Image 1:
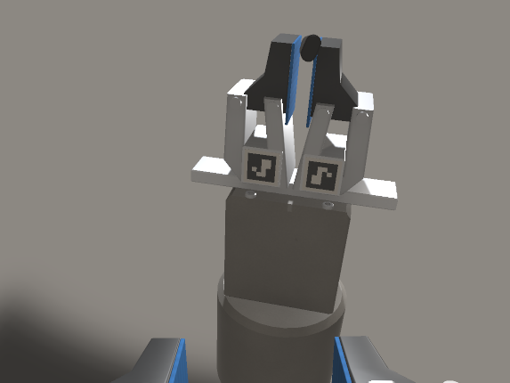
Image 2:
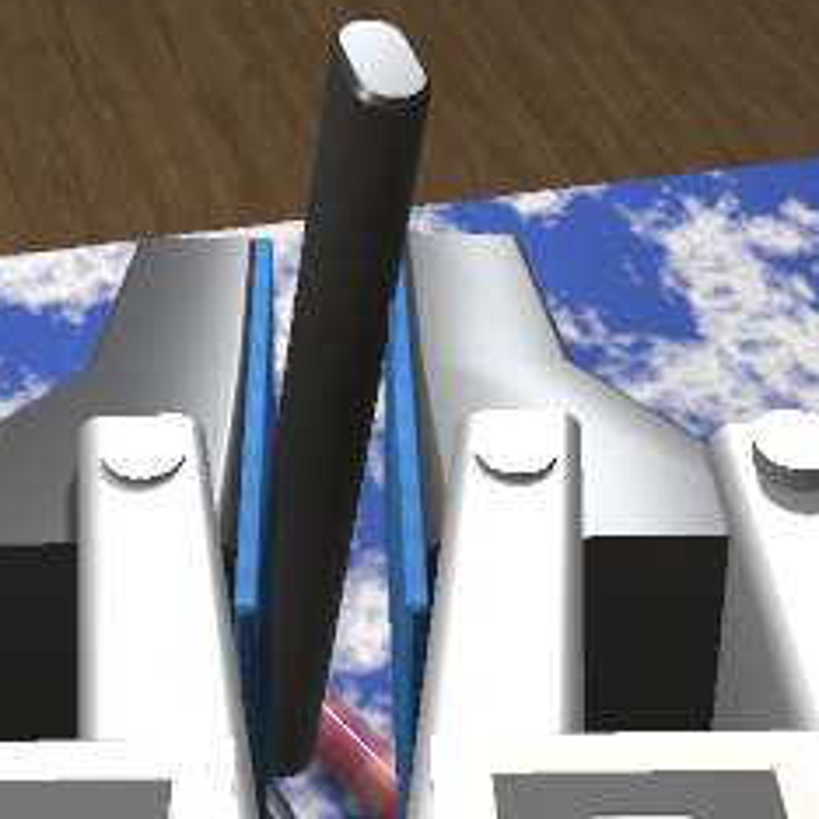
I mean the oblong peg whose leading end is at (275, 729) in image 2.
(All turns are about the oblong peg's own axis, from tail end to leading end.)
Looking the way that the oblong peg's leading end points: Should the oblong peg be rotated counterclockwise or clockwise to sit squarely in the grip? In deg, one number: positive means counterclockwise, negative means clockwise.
-18.1
